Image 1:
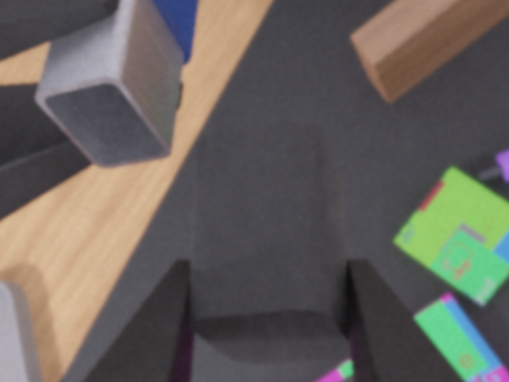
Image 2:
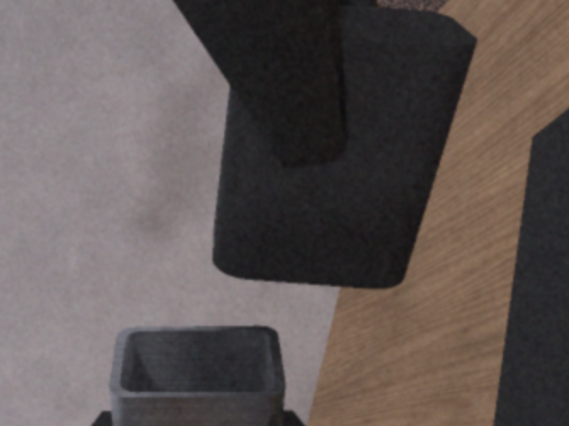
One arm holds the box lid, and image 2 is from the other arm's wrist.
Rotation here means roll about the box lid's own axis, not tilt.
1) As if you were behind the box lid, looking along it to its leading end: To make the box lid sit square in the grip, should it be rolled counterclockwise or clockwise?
Clockwise

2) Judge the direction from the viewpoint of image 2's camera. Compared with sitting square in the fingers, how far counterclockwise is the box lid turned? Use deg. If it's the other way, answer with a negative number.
16
